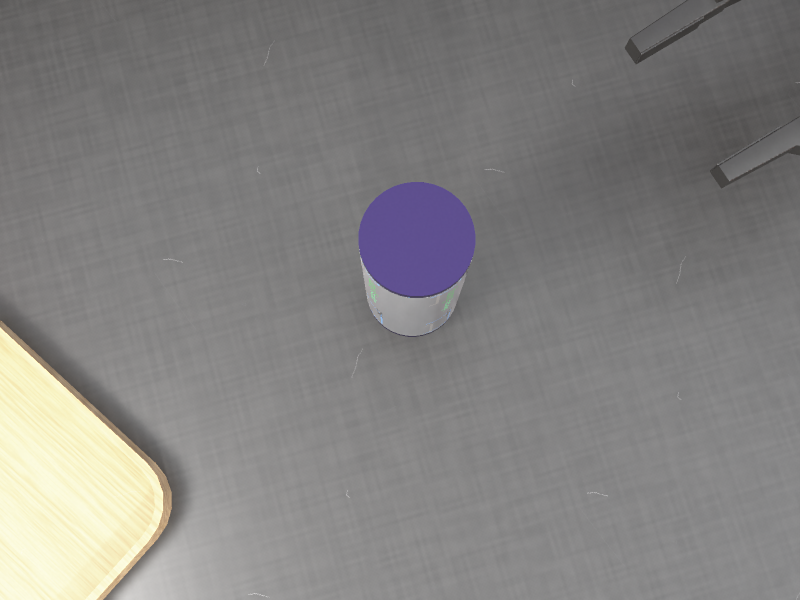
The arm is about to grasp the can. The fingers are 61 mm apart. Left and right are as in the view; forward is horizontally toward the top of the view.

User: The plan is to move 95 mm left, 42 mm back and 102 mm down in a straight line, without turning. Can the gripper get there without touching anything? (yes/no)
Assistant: yes
